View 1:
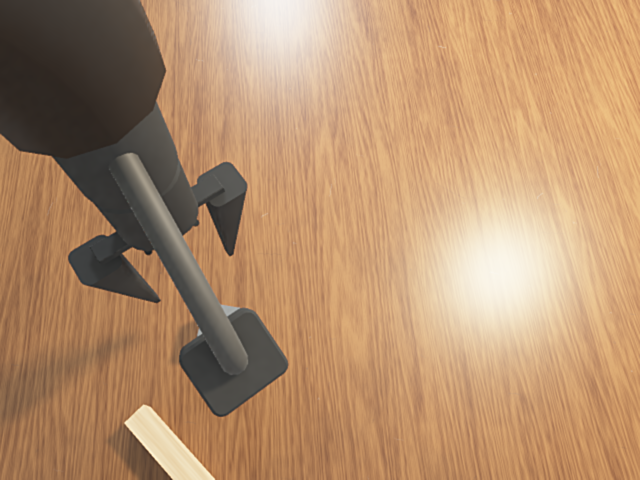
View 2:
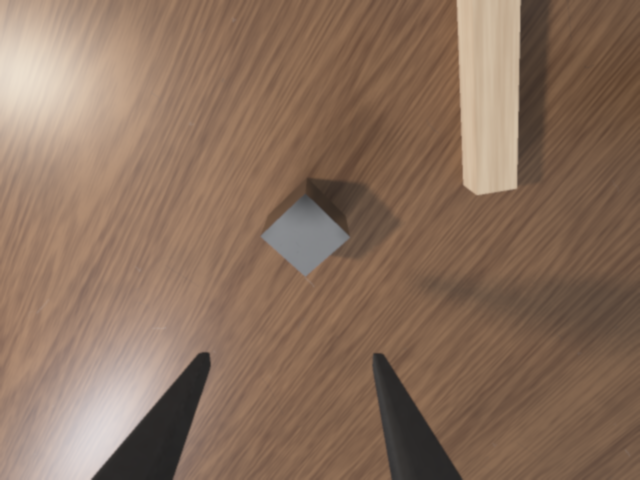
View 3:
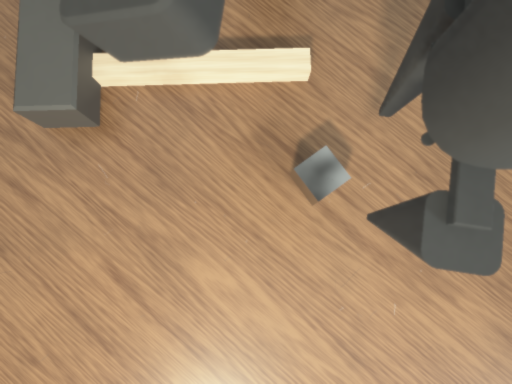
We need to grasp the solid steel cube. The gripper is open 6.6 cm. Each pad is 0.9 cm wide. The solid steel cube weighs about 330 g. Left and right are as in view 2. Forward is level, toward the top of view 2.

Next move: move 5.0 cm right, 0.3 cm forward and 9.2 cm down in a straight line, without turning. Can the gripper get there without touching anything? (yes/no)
no
